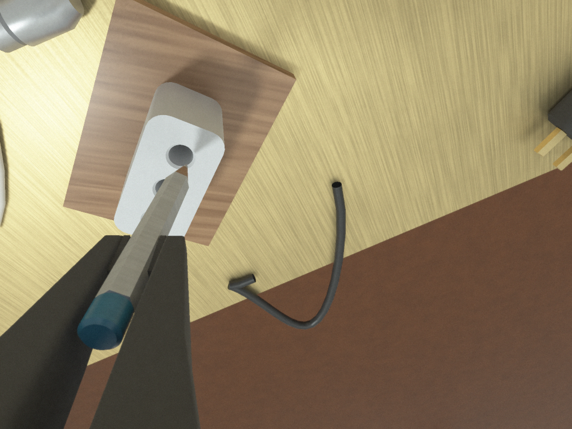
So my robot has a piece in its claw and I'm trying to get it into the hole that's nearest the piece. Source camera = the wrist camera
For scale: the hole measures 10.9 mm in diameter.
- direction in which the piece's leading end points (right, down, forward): [-0.02, -0.48, 0.88]

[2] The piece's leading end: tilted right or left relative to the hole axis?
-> right

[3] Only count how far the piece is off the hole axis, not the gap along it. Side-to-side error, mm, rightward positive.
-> 2.7 mm

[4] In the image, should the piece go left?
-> Yes

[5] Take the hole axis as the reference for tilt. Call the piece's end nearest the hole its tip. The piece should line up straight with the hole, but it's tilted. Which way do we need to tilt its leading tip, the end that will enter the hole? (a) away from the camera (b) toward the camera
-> b
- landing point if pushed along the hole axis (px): [187, 157]
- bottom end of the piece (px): [186, 165]
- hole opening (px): [180, 156]
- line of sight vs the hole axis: 29 degrees
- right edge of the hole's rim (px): [193, 158]
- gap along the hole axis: 7.1 mm
